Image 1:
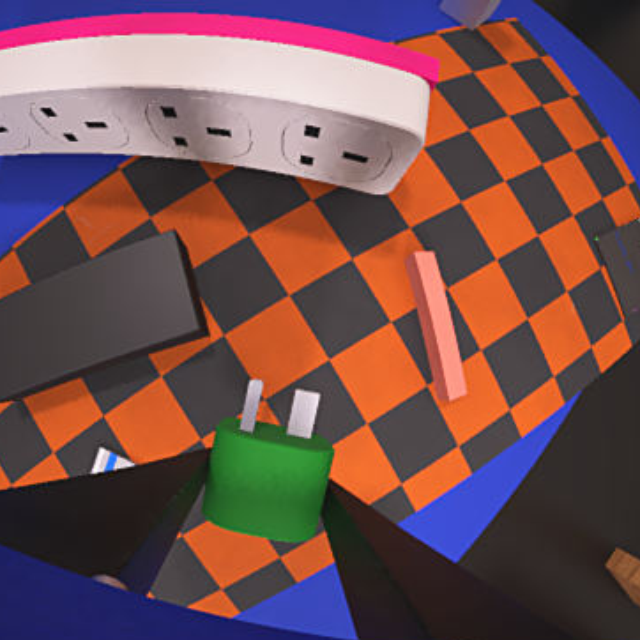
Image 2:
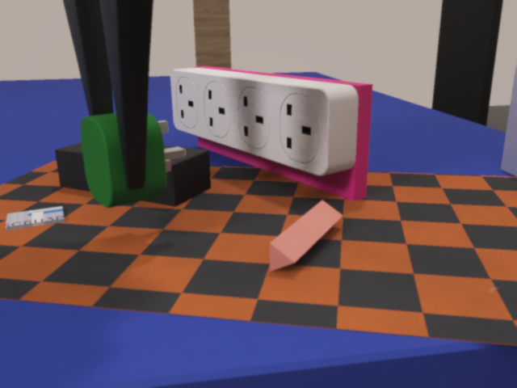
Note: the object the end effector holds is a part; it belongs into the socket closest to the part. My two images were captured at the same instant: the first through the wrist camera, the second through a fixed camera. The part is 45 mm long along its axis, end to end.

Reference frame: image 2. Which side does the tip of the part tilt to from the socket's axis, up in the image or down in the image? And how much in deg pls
0°
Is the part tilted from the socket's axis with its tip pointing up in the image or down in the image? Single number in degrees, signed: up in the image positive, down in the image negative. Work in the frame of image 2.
0
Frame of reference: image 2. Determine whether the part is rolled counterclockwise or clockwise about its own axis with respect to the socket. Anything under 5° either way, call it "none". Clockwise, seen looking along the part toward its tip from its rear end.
none
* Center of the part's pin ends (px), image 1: (285, 386)
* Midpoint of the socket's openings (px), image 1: (335, 152)
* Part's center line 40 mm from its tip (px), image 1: (261, 500)
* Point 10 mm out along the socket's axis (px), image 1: (330, 175)
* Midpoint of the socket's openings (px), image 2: (298, 128)
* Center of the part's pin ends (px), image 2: (176, 148)
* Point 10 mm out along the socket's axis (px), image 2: (286, 130)
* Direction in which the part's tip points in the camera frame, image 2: [0.81, -0.20, 0.55]
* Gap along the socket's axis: 87.4 mm
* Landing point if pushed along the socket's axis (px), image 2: (298, 128)
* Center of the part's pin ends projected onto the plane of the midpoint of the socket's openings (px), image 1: (335, 152)
